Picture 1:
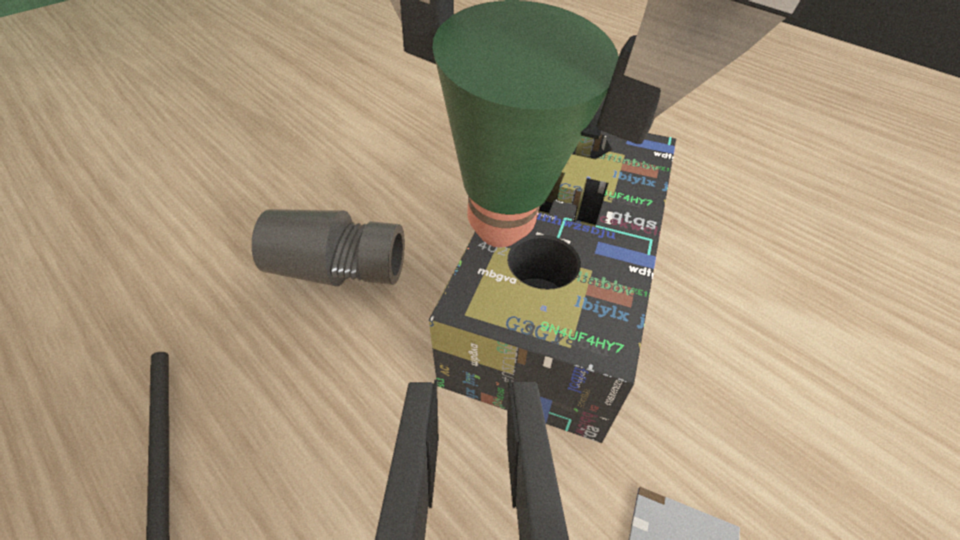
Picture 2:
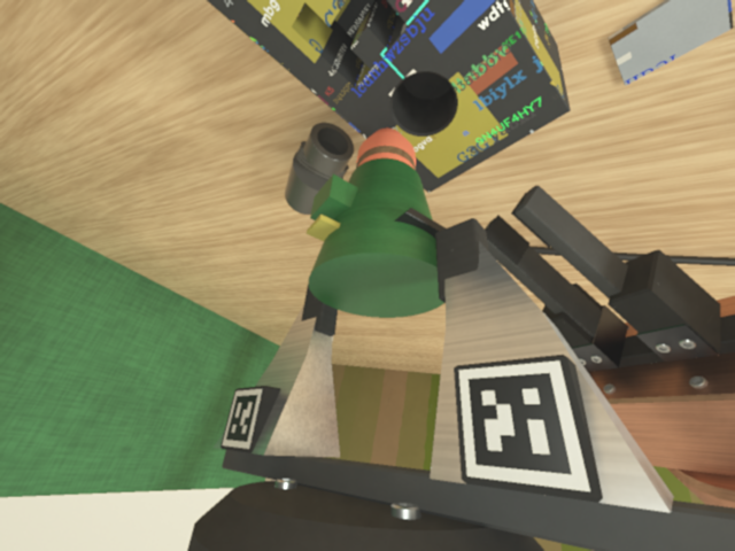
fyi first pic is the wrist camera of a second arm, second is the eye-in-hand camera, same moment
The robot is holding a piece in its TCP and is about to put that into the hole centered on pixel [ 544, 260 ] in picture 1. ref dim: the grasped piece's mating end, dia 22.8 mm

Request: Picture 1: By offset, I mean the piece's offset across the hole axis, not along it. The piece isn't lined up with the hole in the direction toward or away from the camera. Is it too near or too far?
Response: Too far
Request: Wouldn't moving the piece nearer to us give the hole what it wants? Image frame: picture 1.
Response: Yes
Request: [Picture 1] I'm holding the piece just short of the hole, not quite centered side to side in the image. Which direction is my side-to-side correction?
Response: Rightward.
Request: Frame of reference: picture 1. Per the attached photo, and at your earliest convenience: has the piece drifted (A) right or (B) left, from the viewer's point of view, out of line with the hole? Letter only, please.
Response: B
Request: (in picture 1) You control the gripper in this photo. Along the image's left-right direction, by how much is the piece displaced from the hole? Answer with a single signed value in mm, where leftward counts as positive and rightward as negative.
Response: +17 mm
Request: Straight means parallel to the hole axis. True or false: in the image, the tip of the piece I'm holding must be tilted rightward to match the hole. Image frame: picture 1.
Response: True
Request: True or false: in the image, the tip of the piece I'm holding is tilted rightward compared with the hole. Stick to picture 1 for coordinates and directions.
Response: False
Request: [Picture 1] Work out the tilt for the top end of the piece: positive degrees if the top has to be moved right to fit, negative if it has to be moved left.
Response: -4°
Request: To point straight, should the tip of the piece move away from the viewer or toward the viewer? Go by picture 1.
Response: toward
